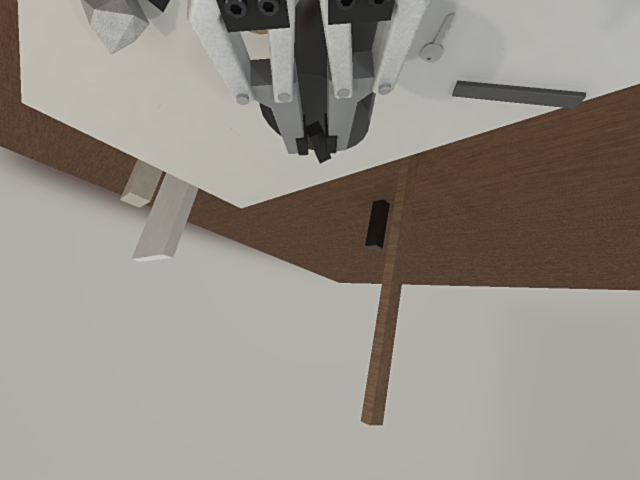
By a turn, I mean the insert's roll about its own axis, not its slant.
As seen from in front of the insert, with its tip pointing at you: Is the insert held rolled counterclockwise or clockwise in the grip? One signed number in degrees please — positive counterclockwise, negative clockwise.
-20

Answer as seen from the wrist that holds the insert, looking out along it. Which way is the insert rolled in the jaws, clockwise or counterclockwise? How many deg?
Counterclockwise, 20°
